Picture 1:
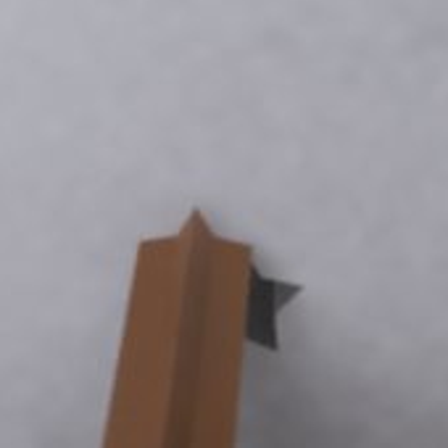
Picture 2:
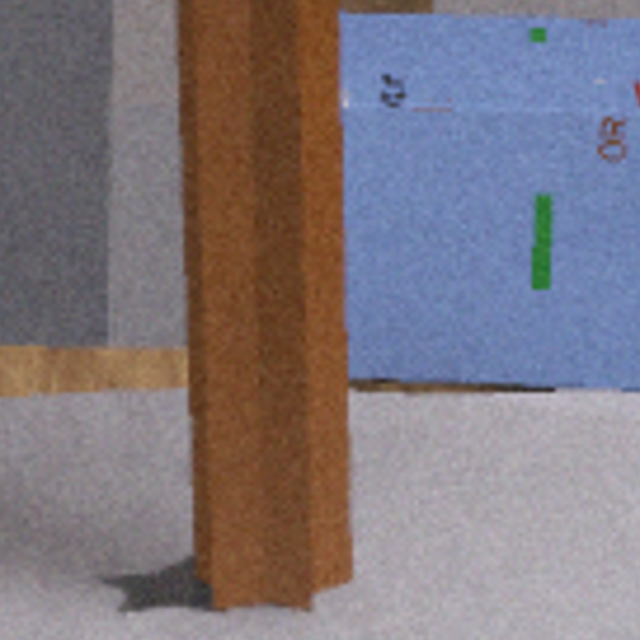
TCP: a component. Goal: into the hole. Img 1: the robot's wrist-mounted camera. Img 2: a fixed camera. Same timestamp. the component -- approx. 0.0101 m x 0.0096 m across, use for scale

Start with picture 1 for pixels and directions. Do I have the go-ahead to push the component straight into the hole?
Not yet. Swing the component's tail end 2.1° right, pivoting on its leading end. Shift the component 0.4 cm right and 0.5 cm away from the camera. Then guide it straight in.
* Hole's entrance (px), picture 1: (239, 303)
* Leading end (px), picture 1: (196, 258)
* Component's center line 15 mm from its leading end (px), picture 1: (184, 345)
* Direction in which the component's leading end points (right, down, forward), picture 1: [0.03, -0.59, 0.80]
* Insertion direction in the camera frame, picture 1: [-0.01, -0.59, 0.80]
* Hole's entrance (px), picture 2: (180, 587)
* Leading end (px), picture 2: (270, 590)
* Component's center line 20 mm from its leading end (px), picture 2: (262, 290)
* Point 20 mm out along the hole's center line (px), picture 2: (160, 292)
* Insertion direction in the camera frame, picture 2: [0.09, 0.96, 0.27]
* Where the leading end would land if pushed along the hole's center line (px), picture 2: (271, 595)
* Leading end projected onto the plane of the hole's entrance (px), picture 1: (196, 256)
